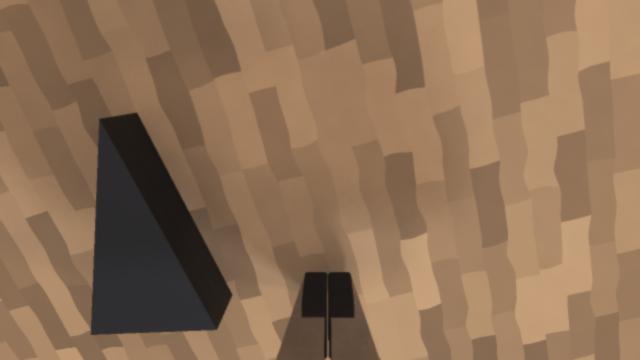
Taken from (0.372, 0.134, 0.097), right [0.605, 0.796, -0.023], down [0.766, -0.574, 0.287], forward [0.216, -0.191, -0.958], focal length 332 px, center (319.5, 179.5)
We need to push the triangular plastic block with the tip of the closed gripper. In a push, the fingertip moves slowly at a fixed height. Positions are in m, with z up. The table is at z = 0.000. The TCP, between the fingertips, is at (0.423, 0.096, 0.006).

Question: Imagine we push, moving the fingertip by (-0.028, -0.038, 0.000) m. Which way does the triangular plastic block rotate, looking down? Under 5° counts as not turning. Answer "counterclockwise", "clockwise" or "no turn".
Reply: clockwise
